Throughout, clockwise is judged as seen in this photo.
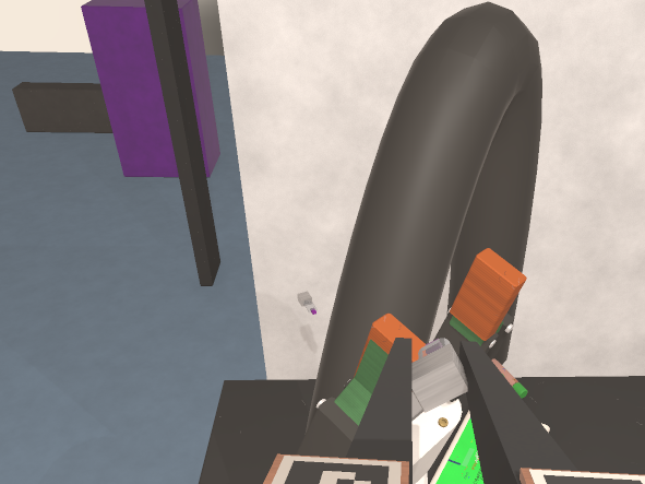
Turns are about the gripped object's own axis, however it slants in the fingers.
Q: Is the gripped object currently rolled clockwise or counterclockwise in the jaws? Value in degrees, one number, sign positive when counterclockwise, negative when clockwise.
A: 32
